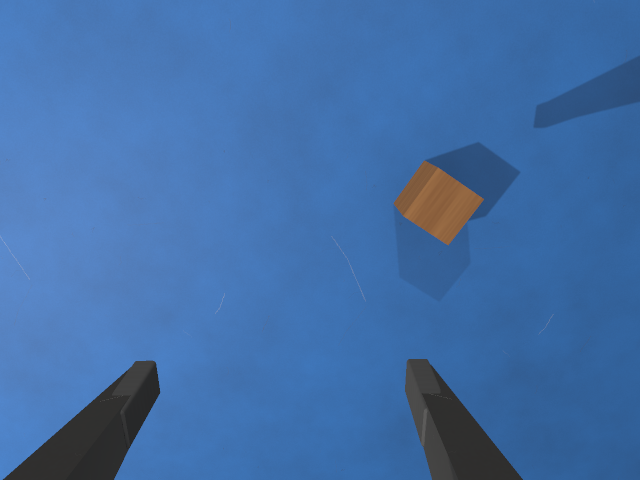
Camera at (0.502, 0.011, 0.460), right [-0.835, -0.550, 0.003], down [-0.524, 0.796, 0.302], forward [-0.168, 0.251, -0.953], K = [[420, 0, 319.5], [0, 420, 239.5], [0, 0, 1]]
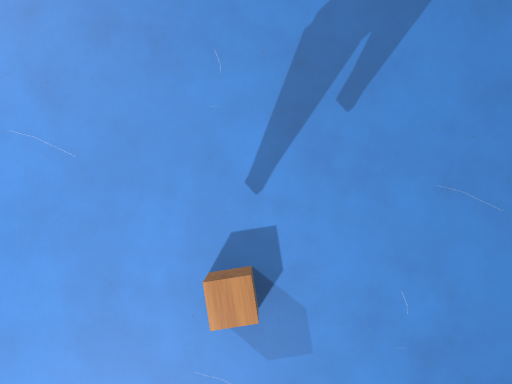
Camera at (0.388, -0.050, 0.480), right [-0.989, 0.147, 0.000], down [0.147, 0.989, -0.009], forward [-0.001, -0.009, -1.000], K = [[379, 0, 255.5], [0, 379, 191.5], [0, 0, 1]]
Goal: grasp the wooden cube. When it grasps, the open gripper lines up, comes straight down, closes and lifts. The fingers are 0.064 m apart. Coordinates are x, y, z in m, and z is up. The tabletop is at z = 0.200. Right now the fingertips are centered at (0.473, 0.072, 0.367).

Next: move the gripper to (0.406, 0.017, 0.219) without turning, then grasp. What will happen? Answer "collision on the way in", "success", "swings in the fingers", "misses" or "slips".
success

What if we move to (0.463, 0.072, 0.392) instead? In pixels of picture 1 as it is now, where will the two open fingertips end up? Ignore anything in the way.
(157, 472) and (466, 470)

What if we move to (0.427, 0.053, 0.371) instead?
(345, 416) and (592, 414)
